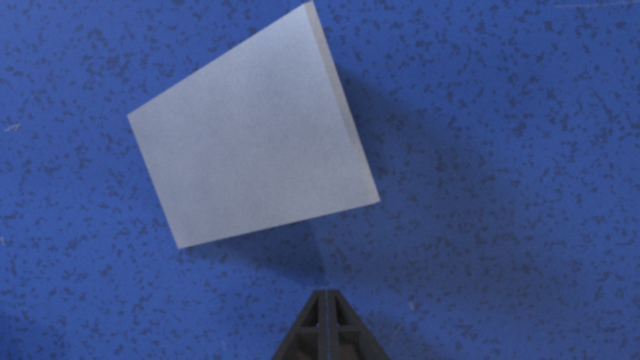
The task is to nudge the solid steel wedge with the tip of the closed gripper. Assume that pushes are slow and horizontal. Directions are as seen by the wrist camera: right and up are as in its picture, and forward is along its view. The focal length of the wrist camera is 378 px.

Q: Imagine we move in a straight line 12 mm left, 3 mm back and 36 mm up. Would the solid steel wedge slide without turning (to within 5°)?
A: Yes

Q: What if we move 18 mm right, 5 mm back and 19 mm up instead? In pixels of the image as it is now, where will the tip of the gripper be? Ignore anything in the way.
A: (391, 240)

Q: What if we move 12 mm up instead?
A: (326, 261)
